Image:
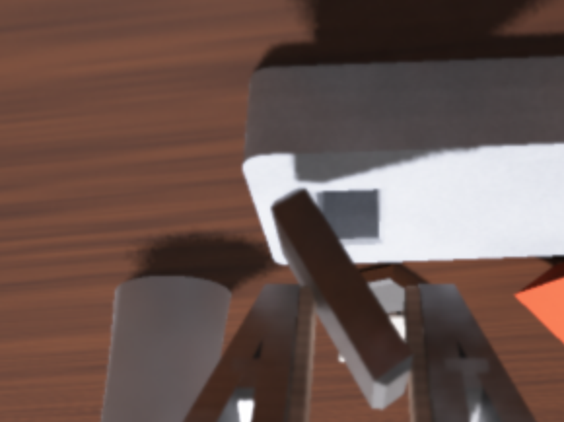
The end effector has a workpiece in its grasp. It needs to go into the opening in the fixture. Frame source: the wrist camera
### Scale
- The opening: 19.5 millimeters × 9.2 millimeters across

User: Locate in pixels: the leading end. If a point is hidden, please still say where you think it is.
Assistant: (289, 217)

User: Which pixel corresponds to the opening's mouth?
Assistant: (349, 220)

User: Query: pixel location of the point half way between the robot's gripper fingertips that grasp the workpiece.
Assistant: (359, 299)

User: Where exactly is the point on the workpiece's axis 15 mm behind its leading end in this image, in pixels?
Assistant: (354, 323)

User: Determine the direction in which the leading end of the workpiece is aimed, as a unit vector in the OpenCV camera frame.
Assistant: [-0.54, -0.67, 0.50]

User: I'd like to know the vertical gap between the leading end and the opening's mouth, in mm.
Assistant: 7

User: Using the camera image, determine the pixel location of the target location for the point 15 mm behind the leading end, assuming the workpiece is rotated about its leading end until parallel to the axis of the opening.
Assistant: (285, 345)

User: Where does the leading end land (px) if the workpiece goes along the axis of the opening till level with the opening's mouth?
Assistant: (291, 167)

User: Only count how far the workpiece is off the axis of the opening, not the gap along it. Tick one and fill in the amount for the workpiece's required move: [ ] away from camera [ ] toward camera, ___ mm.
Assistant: Away from camera, 17 mm

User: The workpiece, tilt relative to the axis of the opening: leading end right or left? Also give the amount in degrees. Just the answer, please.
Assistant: 30.8 deg left

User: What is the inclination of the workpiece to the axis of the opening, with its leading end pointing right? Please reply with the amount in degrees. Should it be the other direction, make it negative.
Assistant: -30.8
